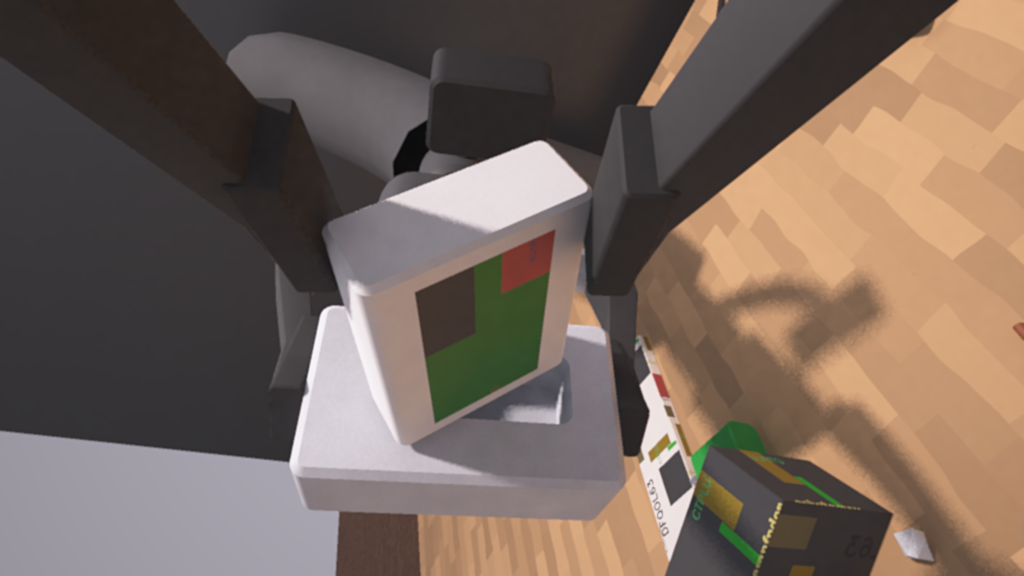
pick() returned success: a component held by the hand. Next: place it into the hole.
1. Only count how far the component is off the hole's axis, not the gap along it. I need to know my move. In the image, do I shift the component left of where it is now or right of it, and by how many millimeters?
Right of it, 2.9 mm

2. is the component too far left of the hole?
yes

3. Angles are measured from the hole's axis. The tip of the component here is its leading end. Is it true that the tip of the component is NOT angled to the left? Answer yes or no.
yes

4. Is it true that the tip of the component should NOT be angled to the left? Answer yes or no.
no

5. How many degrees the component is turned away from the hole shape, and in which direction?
31° counterclockwise

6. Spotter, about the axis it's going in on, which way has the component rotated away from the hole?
Counterclockwise

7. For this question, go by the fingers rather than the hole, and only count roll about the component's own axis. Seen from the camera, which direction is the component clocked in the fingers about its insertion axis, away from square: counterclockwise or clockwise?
counterclockwise

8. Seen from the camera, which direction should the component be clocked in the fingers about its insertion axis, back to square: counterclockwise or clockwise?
clockwise

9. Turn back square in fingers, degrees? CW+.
+31°
